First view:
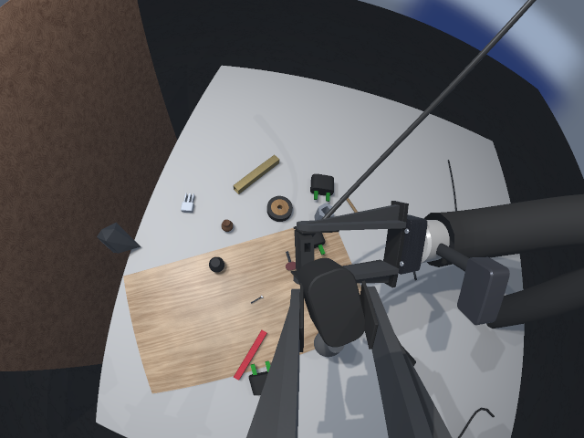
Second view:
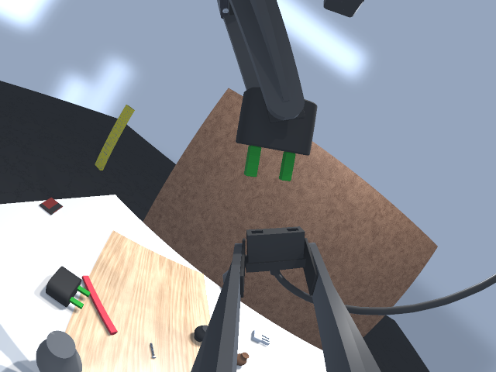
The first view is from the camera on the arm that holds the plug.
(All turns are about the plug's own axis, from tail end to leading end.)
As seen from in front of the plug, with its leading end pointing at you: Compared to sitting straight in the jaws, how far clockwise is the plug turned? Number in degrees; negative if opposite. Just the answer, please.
+16

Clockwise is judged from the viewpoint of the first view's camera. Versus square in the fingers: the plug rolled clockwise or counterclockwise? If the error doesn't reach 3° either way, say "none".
counterclockwise

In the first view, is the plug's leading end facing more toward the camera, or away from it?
away

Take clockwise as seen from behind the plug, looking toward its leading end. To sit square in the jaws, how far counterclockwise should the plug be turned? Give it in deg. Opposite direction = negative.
-16
